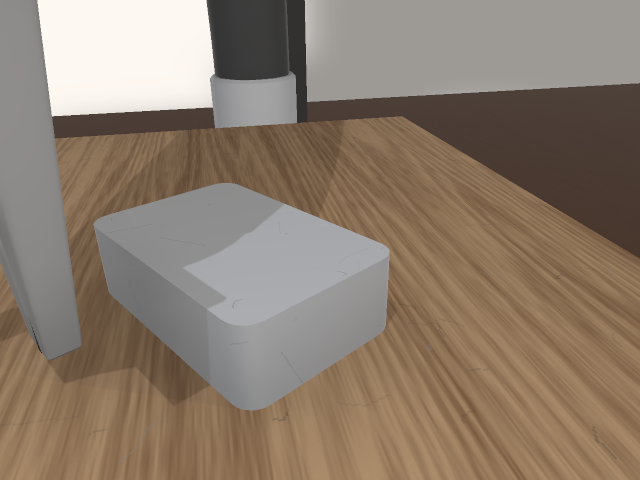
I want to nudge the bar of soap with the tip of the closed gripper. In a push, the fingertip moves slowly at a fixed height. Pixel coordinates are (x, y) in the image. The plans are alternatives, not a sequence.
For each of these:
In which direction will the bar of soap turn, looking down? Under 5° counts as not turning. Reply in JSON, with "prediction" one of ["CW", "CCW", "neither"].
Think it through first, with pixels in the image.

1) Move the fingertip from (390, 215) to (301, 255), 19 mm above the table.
Center of mass: (235, 270)
Looking along the push, its line passes 15 mm left of the center of mass.
Pushing on the left turns it clockwise.
Answer: {"prediction": "CW"}

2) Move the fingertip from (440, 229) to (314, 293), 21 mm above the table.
Center of mass: (235, 270)
Looking along the push, its line passes 39 mm left of the center of mass.
Pushing on the left turns it clockwise.
Answer: {"prediction": "CW"}

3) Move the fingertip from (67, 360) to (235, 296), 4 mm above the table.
Center of mass: (235, 270)
Looking along the push, its line passes 1 mm right of the center of mass.
That leaves almost no lever to turn it.
Answer: {"prediction": "neither"}

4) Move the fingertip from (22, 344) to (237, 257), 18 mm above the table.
Center of mass: (235, 270)
Looking along the push, its line passes 1 mm left of the center of mass.
That leaves almost no lever to turn it.
Answer: {"prediction": "neither"}

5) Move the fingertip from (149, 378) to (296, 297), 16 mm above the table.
Center of mass: (235, 270)
Looking along the push, its line passes 31 mm right of the center of mass.
Pushing on the right turns it counterclockwise.
Answer: {"prediction": "CCW"}

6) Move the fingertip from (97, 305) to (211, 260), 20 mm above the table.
Center of mass: (235, 270)
The line of the push goes through the center of mass.
That leaves almost no lever to turn it.
Answer: {"prediction": "neither"}
